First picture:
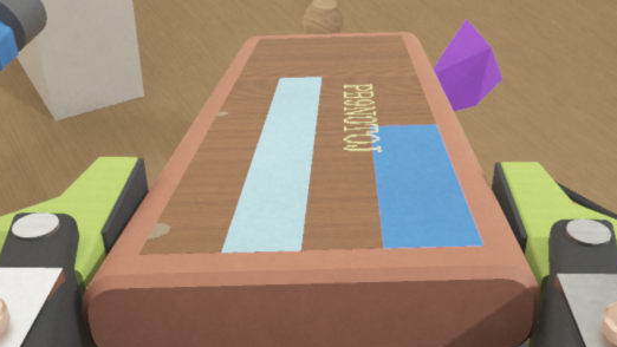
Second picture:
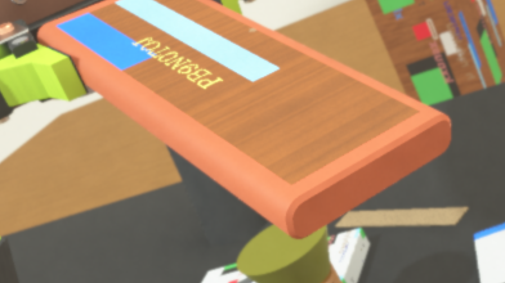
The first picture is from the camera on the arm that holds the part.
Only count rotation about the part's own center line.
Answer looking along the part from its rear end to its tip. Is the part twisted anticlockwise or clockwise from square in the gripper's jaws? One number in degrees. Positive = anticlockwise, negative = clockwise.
2
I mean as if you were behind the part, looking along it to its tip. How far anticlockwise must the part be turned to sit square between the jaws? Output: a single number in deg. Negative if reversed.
-2
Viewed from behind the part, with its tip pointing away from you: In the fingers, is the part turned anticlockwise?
Yes
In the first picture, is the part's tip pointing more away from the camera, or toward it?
Away
